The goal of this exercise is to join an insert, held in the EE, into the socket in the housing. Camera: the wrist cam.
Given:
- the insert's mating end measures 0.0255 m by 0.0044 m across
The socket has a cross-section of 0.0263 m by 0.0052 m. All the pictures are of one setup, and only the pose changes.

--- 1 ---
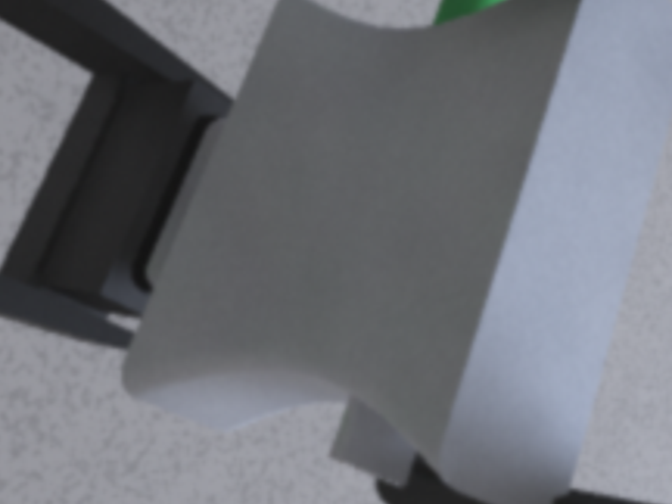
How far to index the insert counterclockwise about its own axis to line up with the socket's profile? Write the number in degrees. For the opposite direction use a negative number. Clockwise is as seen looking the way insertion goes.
0.0

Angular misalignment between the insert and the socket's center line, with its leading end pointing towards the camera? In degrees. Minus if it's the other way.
-0.1

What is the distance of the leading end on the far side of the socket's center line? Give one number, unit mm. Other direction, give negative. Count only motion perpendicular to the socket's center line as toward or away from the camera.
0

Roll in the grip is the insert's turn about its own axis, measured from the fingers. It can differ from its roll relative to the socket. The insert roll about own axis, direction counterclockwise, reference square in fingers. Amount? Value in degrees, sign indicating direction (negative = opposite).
-23.1

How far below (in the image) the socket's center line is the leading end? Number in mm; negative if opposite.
0

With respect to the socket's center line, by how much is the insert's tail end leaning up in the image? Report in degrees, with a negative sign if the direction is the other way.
0.0

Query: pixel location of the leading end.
(189,202)

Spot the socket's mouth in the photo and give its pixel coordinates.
(180,200)

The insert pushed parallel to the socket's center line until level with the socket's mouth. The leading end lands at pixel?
(181,202)

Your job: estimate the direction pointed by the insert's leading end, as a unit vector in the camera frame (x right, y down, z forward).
[-0.74, -0.02, 0.67]

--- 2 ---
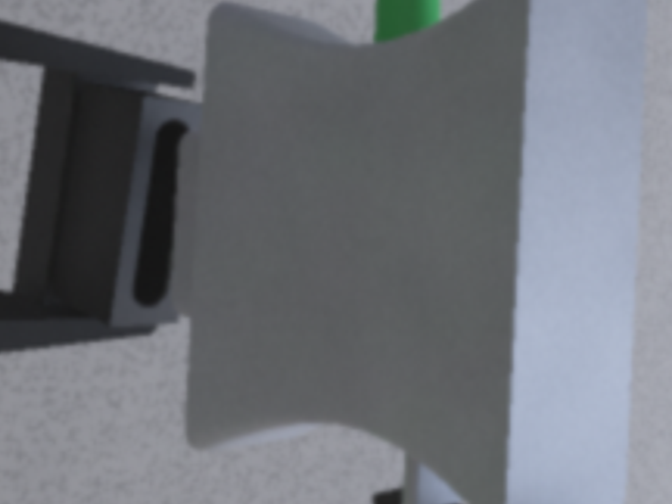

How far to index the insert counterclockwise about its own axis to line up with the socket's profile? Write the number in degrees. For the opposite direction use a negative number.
0.0

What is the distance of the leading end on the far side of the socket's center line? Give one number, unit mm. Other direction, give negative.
0

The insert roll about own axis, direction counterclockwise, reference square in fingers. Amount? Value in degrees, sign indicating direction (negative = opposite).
0.0

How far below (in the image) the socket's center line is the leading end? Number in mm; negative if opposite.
0

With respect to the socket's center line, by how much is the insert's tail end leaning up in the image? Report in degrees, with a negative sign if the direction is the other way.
9.3

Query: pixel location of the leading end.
(188,222)

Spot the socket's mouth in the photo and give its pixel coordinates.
(162,214)

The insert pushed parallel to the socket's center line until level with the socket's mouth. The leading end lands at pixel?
(161,212)

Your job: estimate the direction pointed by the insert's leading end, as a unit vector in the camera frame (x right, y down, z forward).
[-0.74, -0.02, 0.67]

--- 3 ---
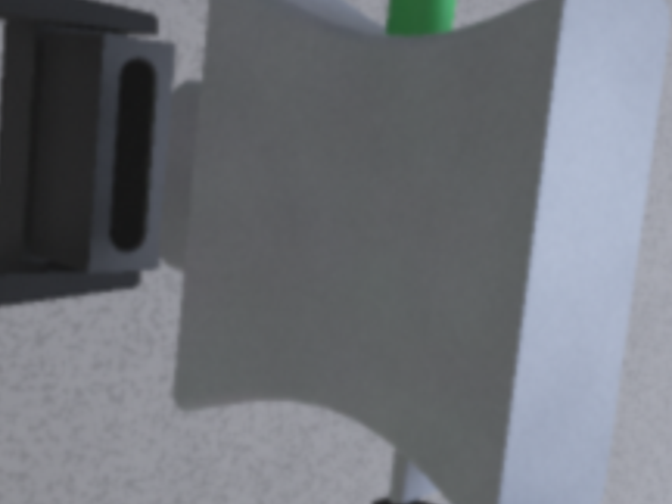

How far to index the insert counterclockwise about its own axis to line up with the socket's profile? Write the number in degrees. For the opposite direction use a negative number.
-0.8

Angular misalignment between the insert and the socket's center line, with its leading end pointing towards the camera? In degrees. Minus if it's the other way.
3.6

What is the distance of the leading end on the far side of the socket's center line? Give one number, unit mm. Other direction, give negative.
2

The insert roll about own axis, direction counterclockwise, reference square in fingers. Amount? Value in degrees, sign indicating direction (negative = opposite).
3.6

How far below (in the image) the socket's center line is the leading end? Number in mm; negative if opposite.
1

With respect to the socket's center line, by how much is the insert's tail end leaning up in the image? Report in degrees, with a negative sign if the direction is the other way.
-2.5

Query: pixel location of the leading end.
(178,173)

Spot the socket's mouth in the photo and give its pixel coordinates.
(133,155)

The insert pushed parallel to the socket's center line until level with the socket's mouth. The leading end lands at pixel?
(146,167)

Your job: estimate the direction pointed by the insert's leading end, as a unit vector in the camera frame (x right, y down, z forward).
[-0.76, -0.16, 0.62]

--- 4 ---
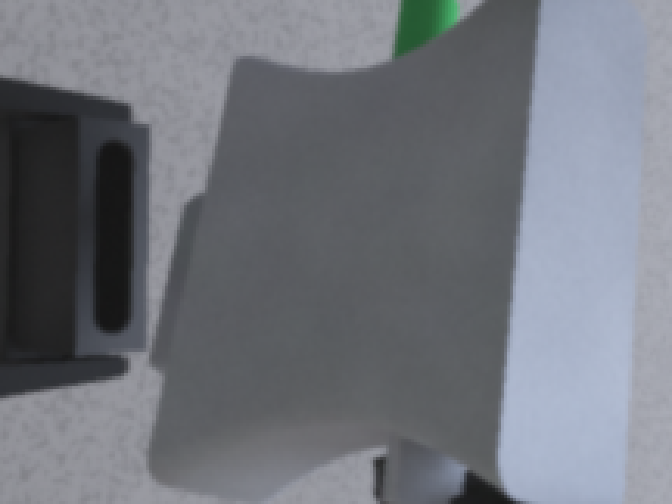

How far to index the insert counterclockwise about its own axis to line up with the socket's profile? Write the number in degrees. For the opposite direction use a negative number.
18.1

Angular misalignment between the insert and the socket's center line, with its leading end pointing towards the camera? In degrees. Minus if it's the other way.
1.2

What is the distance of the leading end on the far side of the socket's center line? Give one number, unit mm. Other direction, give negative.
4

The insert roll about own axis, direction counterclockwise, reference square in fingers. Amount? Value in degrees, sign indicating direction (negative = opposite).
-18.2

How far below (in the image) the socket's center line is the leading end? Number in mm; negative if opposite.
7

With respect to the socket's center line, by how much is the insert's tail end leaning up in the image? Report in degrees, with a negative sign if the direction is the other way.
6.0

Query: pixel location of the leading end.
(179,284)

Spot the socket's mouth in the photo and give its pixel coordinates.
(114,236)

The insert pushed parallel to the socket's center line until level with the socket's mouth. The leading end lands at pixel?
(138,283)

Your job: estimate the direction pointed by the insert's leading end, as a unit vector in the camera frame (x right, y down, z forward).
[-0.76, 0.16, 0.63]
